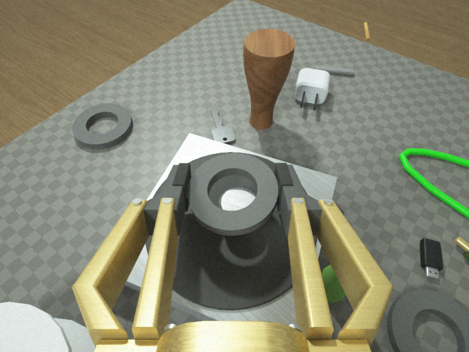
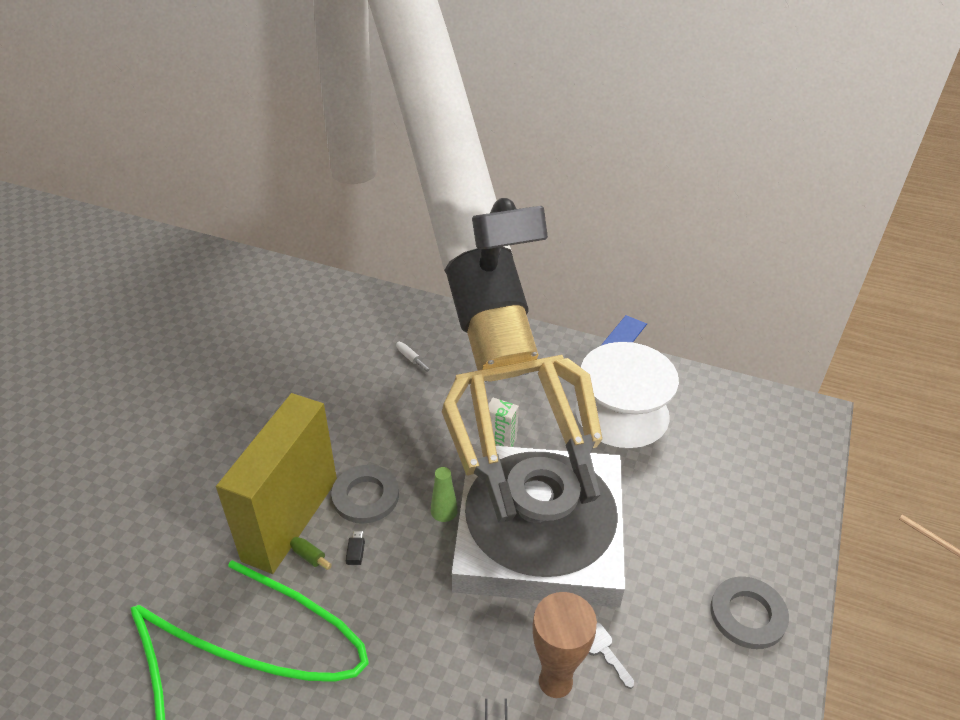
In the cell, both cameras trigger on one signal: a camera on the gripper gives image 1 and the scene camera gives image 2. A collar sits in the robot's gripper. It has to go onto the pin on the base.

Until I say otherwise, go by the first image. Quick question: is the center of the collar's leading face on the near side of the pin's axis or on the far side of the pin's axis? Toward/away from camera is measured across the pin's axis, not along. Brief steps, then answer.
The first image: bottom at (233, 194), pin at (239, 202)
The second image: bottom at (542, 491), pin at (536, 492)
Let g be the gap along the axis, d the offset away from the first image's camera, and s the offset to the right in the first image
s ≈ -3.9 mm
In the first image it looks 4.4 mm out along the axis: 0.5 g + 0.87 d + 0.02 s = 4.4
In the second image it looks 1.7 mm out along the axis: 0.61 g - 0.74 d - 0.29 s = 1.7
Solving: g = 4.2 mm, d = 2.7 mm
Answer: far side
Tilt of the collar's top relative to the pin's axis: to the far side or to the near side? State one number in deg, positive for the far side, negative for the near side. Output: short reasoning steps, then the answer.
If it were straight, the collar would be seen about 31° from end-on
It's seen about 32° from end-on
Its top leans 32 - 31 = 1° to the far side, so its bottom points to the near side
Answer: 1
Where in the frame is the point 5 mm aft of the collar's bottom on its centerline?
(232, 190)
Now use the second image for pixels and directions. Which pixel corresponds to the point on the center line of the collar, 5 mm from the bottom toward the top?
(543, 486)
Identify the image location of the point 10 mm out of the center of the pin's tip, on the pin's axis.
(536, 484)
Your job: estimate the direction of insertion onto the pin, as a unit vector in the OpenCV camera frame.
[-0.01, 0.73, 0.69]
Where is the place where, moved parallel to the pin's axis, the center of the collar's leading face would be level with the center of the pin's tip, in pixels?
(542, 494)
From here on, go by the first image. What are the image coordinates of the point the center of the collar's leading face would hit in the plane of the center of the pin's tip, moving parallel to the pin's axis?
(233, 198)
